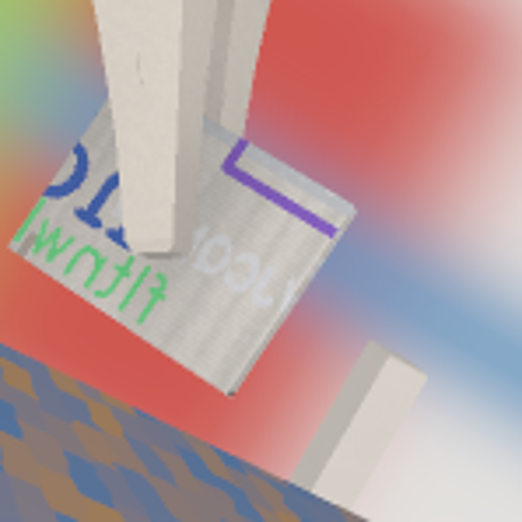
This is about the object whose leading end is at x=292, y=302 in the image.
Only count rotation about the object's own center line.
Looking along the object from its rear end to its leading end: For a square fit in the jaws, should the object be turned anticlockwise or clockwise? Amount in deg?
9 deg clockwise

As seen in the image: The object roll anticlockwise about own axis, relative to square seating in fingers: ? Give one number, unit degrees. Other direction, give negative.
-9

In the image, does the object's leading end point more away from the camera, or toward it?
Toward
